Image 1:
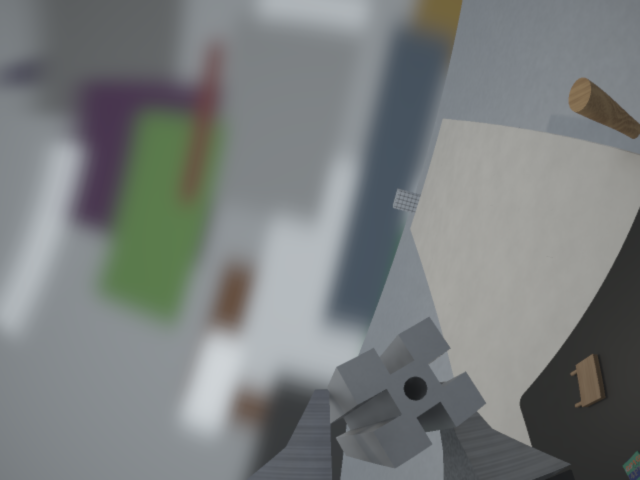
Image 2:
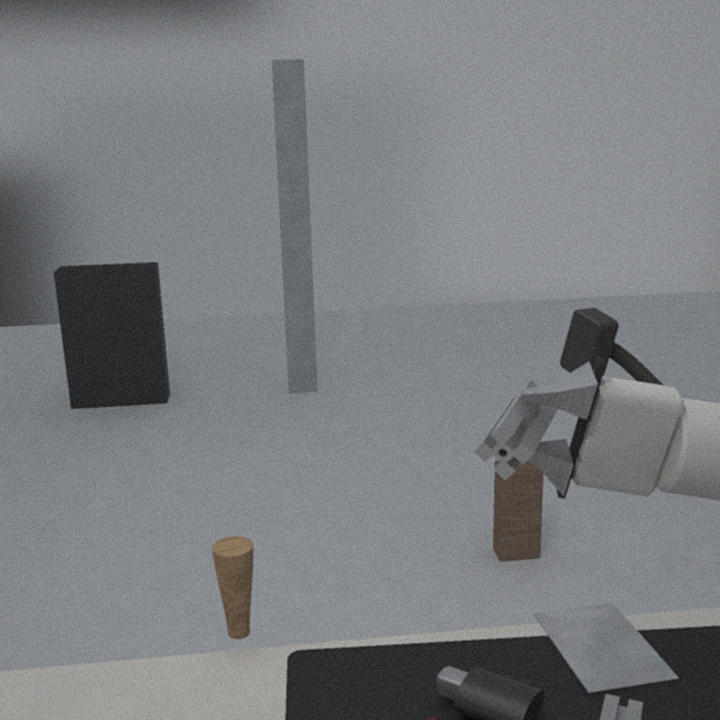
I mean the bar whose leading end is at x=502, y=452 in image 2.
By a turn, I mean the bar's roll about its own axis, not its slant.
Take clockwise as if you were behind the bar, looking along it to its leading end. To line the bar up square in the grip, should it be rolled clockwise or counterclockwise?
Clockwise

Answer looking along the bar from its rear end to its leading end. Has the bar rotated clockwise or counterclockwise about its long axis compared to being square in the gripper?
Counterclockwise
